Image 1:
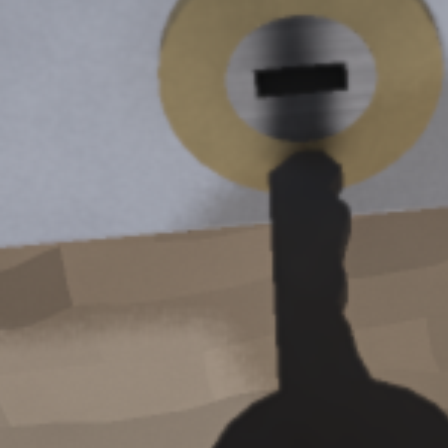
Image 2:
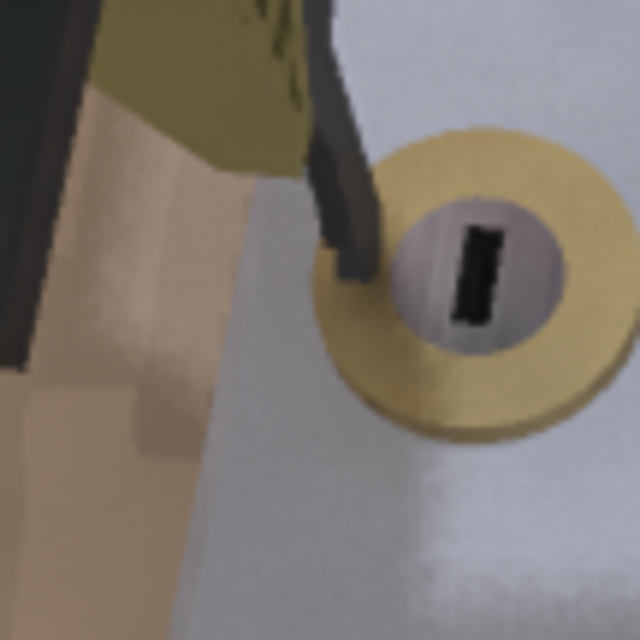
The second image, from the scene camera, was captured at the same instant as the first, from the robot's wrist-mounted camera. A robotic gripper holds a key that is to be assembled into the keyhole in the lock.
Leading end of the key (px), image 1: (309, 160)
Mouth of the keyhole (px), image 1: (301, 79)
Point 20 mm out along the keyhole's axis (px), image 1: (313, 214)
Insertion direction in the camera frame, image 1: [-0.06, -0.48, 0.87]
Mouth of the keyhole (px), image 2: (477, 275)
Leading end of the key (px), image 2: (363, 265)
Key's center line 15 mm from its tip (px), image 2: (334, 176)
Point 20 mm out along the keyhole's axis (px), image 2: (445, 157)
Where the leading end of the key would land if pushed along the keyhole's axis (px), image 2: (363, 265)
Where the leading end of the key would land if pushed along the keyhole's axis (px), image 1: (309, 160)

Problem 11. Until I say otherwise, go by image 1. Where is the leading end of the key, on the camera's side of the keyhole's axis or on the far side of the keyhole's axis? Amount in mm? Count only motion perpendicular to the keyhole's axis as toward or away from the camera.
9.2 mm to the far side

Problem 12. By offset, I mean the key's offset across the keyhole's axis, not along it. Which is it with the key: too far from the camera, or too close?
Too far from the camera, 9.2 mm.

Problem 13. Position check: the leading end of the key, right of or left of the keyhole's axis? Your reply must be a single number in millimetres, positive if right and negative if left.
0.1

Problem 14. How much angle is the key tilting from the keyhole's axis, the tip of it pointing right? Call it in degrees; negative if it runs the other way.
0
